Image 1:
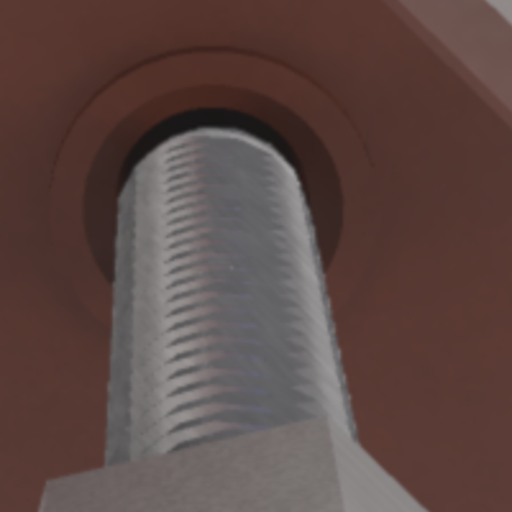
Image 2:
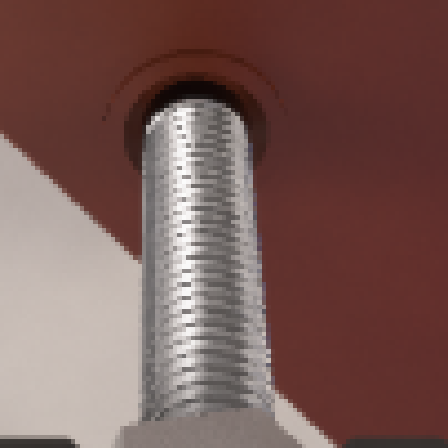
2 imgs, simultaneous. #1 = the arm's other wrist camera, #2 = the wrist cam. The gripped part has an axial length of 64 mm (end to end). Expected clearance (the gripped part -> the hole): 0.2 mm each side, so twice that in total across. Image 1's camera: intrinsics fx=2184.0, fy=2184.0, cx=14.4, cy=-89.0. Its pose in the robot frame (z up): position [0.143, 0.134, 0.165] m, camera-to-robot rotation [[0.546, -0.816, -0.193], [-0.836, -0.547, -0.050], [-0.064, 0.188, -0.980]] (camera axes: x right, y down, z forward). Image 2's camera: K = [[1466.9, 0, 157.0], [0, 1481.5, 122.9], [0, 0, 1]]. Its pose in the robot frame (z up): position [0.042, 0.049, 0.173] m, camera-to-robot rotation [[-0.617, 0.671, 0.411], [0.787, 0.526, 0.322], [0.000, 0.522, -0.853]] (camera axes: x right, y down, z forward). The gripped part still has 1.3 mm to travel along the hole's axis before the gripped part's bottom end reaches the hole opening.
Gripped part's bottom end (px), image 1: (213, 216)
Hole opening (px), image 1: (212, 210)
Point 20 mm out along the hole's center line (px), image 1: (221, 330)
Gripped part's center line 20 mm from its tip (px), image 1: (222, 338)
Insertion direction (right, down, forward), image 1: [0.06, -0.19, 0.98]
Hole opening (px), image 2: (196, 136)
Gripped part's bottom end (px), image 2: (196, 142)
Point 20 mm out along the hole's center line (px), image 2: (200, 242)
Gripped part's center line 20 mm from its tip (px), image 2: (200, 250)
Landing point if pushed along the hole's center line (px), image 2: (196, 136)
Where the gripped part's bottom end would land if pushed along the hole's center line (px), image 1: (212, 210)

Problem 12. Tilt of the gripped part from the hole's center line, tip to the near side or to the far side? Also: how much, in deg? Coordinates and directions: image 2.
0°

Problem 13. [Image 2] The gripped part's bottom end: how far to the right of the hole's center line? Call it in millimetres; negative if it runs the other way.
0.0

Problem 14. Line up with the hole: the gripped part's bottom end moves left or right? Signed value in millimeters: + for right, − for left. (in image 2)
0.0
